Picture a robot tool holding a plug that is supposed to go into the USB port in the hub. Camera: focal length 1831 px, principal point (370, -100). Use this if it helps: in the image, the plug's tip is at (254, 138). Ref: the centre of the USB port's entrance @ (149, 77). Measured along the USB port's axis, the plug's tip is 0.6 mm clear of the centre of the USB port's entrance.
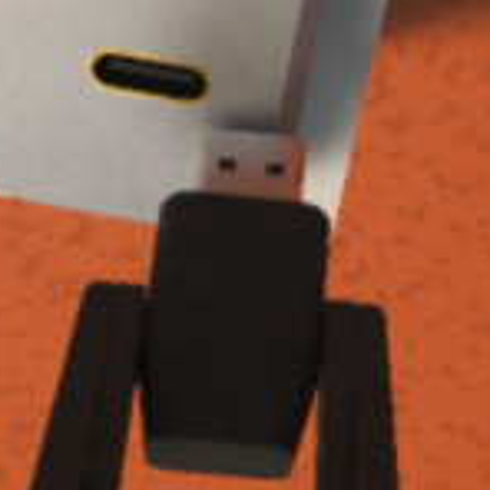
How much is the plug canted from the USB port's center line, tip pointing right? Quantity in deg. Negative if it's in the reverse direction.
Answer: -4
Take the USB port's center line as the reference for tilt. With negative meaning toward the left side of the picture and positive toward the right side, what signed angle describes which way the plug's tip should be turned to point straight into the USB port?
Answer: +4°
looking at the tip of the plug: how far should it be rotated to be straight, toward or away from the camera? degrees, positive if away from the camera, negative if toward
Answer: +21°
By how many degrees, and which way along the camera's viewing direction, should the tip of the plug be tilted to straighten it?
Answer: 21° away from the camera
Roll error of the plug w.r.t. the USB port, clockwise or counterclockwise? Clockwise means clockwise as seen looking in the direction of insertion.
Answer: counterclockwise
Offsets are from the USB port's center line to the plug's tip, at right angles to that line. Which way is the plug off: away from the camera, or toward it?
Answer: away
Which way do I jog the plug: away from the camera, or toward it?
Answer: toward
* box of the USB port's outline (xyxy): [91, 52, 207, 101]
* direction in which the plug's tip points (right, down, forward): [0.05, -0.77, 0.64]
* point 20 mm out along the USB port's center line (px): (103, 244)
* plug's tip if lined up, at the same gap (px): (148, 81)
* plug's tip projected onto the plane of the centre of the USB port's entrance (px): (255, 134)
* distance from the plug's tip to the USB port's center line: 9.5 mm
